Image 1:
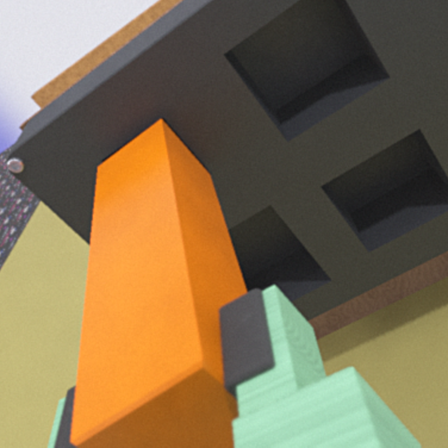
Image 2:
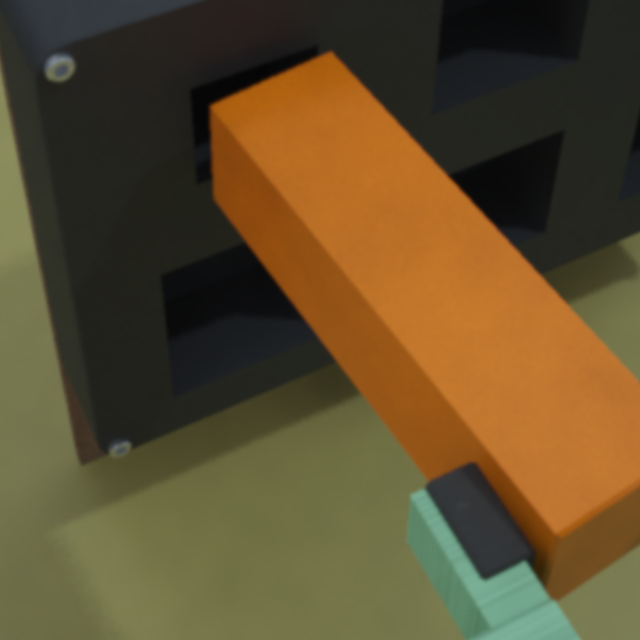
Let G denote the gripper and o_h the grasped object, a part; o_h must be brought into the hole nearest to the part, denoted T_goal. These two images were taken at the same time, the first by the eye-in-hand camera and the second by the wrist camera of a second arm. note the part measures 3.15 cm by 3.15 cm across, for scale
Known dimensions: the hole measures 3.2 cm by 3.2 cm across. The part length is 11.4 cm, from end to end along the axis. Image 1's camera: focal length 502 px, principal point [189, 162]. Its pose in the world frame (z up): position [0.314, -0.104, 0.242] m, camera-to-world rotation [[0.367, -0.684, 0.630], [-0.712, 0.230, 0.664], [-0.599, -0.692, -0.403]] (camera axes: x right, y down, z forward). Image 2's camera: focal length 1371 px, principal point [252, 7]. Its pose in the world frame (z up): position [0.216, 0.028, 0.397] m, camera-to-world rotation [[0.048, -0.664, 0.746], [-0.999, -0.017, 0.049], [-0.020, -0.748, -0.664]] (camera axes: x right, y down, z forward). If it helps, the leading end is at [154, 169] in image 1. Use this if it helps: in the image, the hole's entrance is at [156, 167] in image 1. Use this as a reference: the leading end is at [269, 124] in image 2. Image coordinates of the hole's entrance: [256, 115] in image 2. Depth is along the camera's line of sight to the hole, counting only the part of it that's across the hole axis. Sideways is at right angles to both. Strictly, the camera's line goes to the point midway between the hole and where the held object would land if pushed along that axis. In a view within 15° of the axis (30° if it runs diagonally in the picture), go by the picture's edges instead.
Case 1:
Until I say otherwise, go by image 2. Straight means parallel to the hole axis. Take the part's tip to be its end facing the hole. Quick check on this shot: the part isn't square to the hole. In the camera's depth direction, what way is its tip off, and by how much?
Toward the camera, 4°

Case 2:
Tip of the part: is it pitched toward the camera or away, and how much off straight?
Toward, 4°

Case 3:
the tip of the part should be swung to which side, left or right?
right

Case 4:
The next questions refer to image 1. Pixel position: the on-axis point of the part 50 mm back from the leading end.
[163, 245]

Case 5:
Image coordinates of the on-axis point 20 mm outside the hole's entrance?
[154, 194]

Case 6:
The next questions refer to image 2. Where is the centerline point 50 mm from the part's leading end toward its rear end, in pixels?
[398, 277]

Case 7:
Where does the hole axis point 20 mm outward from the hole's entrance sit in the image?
[295, 174]

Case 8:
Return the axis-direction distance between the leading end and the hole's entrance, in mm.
5.4 mm

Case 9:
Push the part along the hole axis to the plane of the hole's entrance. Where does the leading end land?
[259, 109]

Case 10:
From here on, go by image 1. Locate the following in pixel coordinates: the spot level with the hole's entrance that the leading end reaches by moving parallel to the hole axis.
[155, 163]

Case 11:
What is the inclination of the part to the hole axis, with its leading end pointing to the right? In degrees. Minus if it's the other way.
-6

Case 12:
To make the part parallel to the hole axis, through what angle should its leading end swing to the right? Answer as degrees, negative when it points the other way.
6

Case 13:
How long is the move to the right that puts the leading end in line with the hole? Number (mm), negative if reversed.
0.7

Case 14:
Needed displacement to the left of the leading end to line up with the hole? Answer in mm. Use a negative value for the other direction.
-0.7
